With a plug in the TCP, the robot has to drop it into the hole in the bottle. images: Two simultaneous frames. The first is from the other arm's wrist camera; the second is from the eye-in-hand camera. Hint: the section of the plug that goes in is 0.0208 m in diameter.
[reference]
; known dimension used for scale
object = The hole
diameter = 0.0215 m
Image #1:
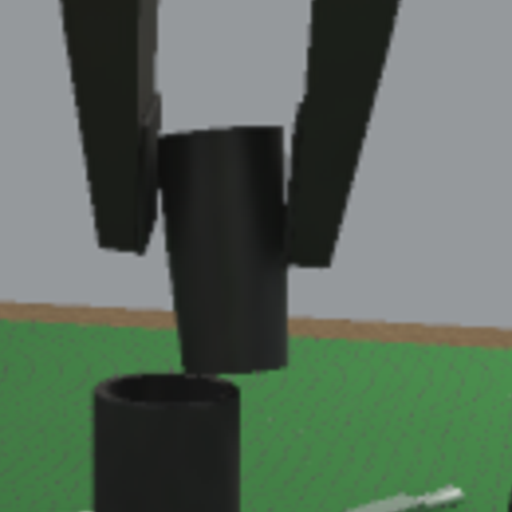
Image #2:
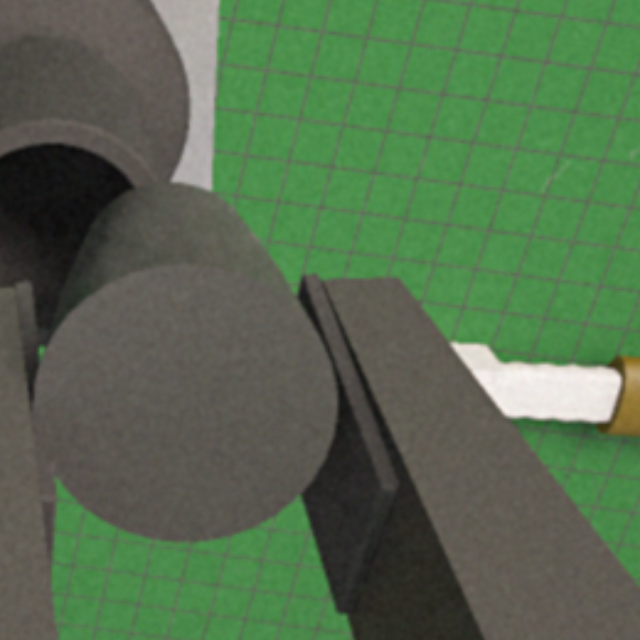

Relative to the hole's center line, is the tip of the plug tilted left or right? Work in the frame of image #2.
Right

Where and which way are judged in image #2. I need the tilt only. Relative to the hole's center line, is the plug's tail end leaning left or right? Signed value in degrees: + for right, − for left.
-4

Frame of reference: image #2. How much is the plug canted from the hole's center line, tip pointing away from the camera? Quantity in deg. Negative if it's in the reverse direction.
8

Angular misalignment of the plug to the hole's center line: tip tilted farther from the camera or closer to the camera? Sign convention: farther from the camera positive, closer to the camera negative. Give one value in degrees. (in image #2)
8

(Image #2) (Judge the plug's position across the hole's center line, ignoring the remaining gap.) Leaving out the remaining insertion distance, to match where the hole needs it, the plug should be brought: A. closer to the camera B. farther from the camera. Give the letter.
A

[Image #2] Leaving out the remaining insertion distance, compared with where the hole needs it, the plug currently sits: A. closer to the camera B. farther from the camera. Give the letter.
B

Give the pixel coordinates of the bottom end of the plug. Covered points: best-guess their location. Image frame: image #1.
(235, 369)

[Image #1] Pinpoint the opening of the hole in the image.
(165, 388)

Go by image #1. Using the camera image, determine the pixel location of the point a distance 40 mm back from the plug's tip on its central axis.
(218, 138)

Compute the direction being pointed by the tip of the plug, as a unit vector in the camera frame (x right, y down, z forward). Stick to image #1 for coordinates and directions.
[0.08, 1.00, 0.05]

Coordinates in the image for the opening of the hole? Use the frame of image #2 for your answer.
(48, 239)

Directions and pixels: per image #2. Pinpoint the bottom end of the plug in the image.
(167, 267)

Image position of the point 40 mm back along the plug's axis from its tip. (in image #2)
(182, 403)

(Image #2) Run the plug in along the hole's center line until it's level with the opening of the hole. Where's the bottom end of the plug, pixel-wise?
(162, 252)

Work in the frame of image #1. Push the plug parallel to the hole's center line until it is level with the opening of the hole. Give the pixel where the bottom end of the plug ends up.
(235, 393)

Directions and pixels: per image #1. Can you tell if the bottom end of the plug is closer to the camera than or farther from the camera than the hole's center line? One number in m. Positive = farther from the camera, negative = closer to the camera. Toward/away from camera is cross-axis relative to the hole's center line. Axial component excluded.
-0.0028

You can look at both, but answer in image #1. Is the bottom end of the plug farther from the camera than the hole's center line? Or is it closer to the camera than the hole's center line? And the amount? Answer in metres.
Closer, 0.0028 m

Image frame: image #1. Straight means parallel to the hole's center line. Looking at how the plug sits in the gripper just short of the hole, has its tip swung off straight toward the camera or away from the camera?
Its tip has swung 8° toward the camera.

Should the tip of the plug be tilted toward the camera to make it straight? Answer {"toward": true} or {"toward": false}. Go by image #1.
{"toward": false}
